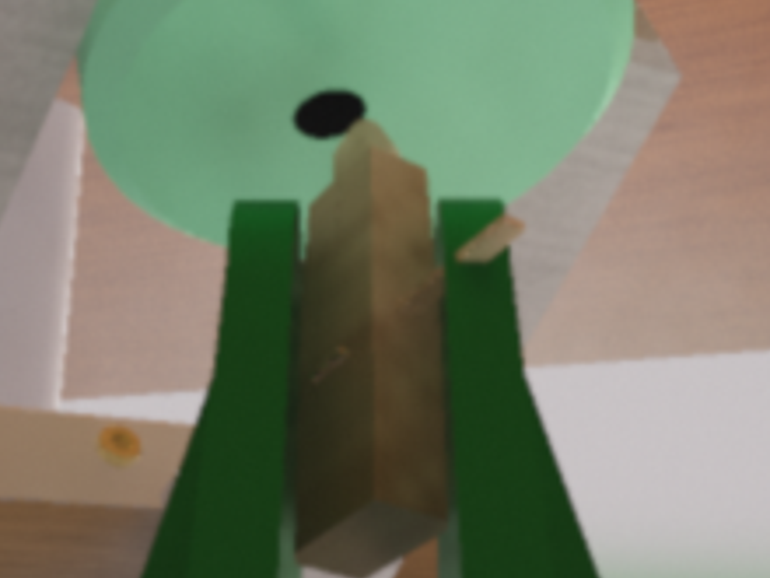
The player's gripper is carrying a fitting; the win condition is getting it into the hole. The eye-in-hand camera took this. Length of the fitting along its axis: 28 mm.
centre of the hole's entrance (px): (329, 114)
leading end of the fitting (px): (366, 129)
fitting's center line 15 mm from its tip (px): (367, 331)
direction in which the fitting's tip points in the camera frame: [0.00, -0.81, 0.58]
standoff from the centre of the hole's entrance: 1.6 mm
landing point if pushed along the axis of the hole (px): (361, 109)
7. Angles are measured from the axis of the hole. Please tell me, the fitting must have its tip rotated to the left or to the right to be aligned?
To the left.
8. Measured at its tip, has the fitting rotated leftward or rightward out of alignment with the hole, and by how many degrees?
Rightward, 11°
